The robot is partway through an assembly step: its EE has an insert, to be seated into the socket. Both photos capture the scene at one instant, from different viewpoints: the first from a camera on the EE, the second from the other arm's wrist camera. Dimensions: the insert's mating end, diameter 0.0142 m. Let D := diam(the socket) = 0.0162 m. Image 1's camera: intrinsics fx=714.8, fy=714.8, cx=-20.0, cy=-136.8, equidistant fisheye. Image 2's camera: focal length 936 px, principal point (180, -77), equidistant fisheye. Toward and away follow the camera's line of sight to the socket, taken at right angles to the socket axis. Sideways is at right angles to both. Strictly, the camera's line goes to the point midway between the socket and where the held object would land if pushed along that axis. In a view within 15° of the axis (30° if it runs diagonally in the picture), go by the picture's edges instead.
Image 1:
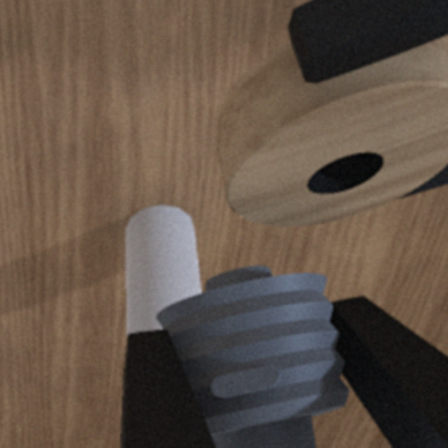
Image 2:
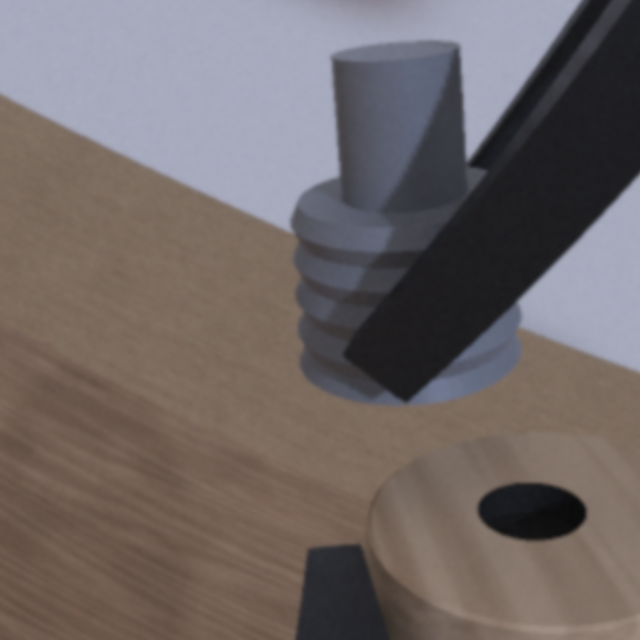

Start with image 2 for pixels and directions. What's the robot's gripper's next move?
Tilt the insert's rear end 5° right and 2° to the far side, pivoting on its tip. Shift the insert 20.9 mm right and 20.0 mm to the near side. Then slide it straight in.
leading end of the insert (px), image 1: (237, 276)
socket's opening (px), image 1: (345, 174)
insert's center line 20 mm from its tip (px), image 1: (252, 366)
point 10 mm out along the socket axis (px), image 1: (358, 217)
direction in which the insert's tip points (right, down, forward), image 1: [-0.01, -0.65, 0.76]
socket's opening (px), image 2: (532, 510)
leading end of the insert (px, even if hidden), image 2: (411, 383)
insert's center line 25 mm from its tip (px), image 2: (406, 242)
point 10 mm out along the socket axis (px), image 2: (541, 453)
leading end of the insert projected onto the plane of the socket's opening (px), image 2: (406, 438)
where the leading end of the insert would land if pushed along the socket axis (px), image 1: (230, 232)
